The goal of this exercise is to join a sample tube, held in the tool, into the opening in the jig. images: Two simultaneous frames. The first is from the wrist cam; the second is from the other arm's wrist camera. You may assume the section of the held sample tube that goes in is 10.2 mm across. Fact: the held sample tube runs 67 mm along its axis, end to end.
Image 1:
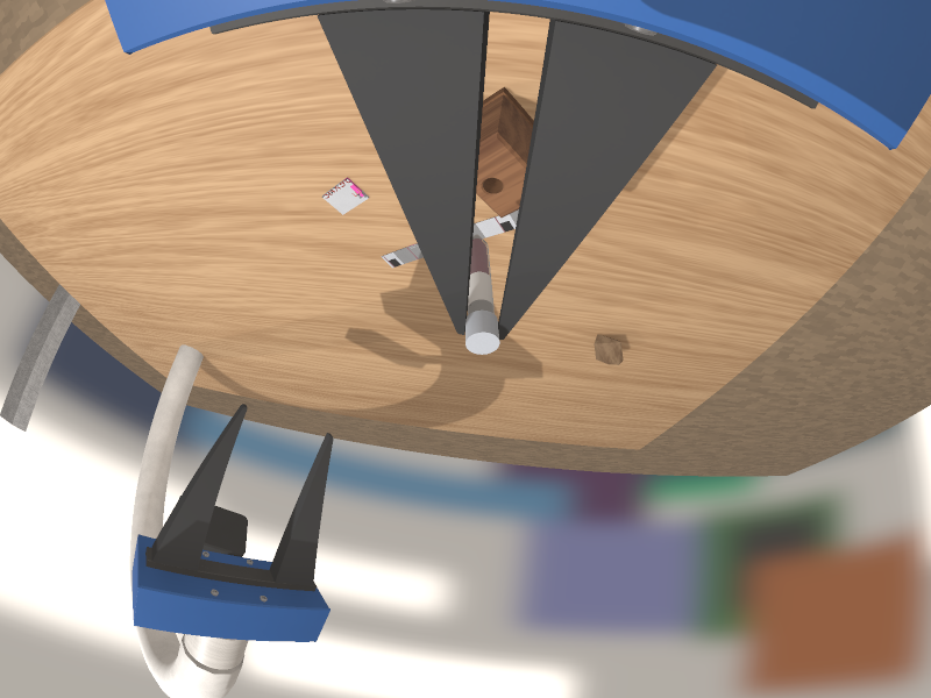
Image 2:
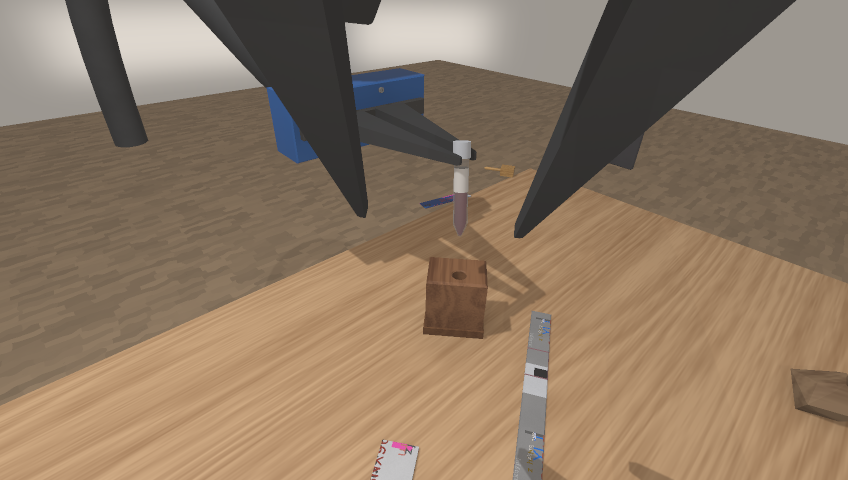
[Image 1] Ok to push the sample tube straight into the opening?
Not yet. Tilt the sample tube's tail end 7.3° left and 11.5° away from the camera, pivoting on its tip. Move the sample tube 4 mm right and 1 mm toward the camera. Then guide it straight in.

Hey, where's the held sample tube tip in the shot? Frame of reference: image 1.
[476, 236]

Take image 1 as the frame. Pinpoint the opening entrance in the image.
[492, 186]

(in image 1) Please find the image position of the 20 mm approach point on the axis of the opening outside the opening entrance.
[489, 210]

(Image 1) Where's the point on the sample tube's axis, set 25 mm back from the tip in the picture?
[478, 269]

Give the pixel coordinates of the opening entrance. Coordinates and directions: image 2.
[459, 274]

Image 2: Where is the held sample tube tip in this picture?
[459, 236]

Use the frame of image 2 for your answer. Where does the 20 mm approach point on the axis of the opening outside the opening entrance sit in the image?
[461, 253]

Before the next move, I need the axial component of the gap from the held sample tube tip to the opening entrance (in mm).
38

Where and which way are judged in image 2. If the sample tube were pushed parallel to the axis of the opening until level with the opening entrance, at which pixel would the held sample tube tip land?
[456, 277]

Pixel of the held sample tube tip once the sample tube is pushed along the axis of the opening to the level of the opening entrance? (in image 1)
[484, 187]

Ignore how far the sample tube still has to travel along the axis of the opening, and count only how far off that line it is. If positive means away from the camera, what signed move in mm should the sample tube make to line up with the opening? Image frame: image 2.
+4 mm
